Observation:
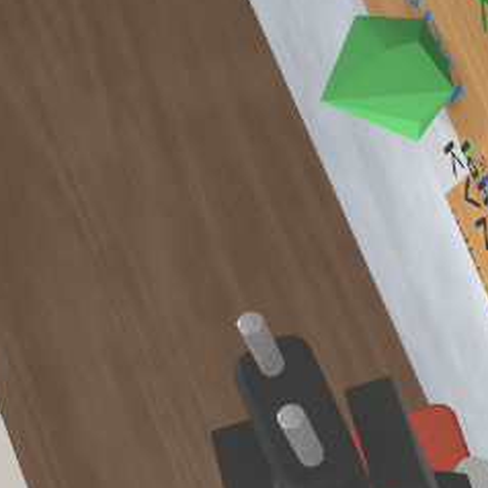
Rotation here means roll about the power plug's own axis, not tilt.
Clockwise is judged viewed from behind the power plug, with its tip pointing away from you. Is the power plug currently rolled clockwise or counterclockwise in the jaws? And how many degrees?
7.5 deg clockwise
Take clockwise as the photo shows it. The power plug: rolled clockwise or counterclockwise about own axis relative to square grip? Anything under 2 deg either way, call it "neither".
Counterclockwise
